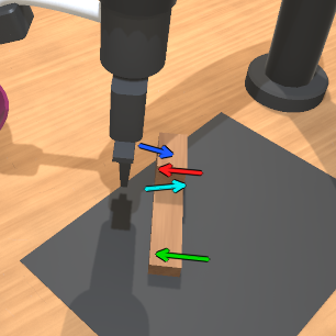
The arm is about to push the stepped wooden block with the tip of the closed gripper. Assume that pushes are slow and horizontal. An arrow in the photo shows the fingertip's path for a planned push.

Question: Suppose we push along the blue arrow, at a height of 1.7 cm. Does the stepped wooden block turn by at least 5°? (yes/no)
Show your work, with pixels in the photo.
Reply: The push goes from [140, 145] to [170, 154].
In the photo, it goes mostly right.
The center of mass is at [168, 189].
The push's line passes above the center of mass.
Pushing right, above the center of mass, turns it clockwise.
Answer: yes
